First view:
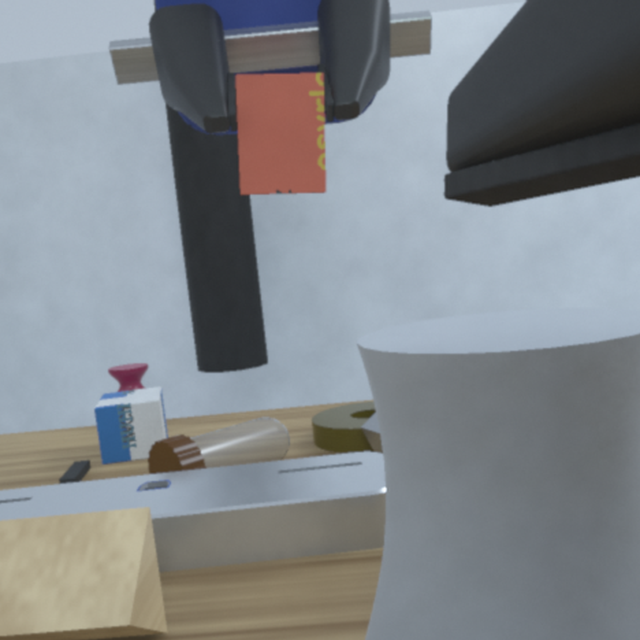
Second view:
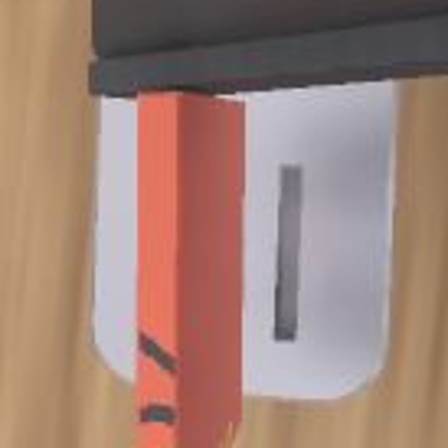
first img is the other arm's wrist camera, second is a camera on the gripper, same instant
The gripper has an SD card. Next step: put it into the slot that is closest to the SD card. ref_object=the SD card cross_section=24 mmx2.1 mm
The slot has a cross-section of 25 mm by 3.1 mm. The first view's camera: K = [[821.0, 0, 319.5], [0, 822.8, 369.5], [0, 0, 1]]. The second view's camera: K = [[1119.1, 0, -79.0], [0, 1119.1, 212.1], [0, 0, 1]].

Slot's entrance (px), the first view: (320, 467)
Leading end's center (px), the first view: (283, 193)
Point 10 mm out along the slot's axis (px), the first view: (316, 434)
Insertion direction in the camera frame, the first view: [0.10, 0.98, 0.16]
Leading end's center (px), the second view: (229, 263)
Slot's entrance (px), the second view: (288, 253)
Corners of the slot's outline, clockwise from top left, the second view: (280, 165), (303, 165), (296, 342), (273, 340)
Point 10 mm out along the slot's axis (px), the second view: (283, 256)
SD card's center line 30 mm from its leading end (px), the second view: (163, 334)
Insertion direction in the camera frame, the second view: [0.36, 0.00, 0.93]
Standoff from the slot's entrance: 80.0 mm
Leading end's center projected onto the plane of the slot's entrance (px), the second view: (289, 238)
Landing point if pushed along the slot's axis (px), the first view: (312, 468)

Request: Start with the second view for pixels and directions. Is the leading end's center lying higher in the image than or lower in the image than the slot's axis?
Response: Higher

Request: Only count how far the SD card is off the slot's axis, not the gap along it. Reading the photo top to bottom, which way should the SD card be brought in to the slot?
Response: Toward the bottom

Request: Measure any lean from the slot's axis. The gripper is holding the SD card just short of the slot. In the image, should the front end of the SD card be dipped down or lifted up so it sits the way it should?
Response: down

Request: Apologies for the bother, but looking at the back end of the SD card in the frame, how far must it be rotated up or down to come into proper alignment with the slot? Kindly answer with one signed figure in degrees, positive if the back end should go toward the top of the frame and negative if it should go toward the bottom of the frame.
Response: +4.3°

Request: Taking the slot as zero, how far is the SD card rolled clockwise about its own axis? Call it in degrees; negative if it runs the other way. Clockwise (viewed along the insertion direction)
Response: -1.0
